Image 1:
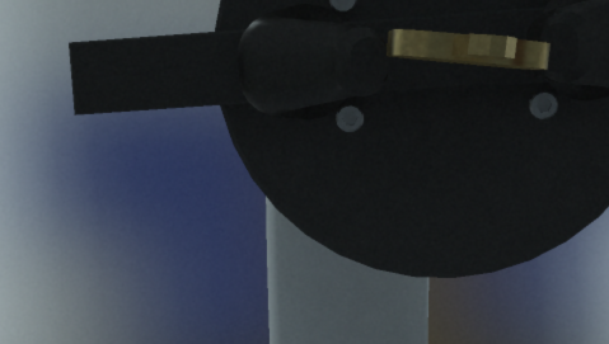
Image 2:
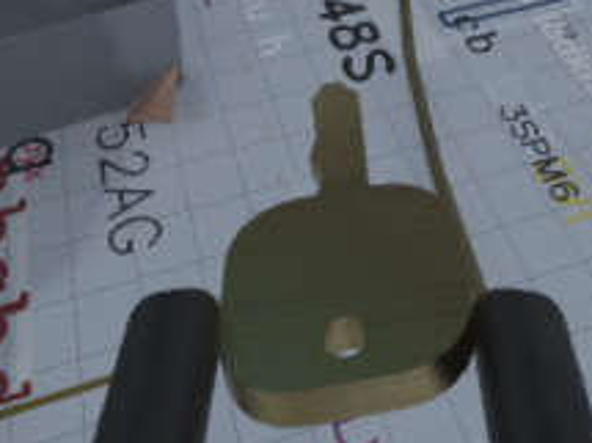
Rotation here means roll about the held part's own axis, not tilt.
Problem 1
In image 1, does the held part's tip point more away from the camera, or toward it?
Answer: Toward
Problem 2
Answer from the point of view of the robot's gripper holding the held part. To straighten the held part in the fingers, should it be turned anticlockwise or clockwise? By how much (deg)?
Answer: Clockwise, 9.4°
